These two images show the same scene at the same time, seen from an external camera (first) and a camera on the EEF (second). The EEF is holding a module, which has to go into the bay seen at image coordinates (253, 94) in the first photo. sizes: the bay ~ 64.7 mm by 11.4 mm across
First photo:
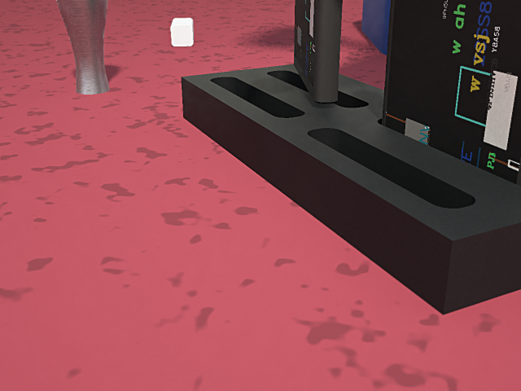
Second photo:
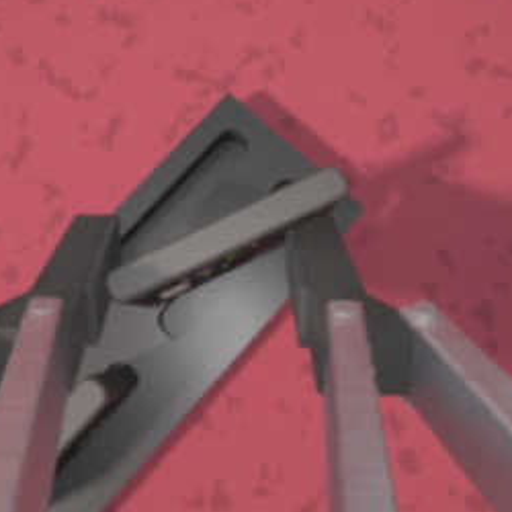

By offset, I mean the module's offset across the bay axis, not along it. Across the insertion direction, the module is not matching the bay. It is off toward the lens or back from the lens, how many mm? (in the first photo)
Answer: Back from the lens, 10.6 mm.
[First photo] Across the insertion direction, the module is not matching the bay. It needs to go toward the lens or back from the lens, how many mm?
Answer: Toward the lens, 10.6 mm.
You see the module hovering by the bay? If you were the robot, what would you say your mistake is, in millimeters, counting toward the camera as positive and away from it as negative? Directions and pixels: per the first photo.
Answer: -10.6 mm
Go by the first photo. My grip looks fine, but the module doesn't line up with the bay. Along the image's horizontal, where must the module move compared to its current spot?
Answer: To the left of it.
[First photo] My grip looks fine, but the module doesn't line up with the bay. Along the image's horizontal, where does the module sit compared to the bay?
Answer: To the right of it.
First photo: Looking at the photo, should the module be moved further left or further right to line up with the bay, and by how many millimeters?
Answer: Further left, 22.6 mm
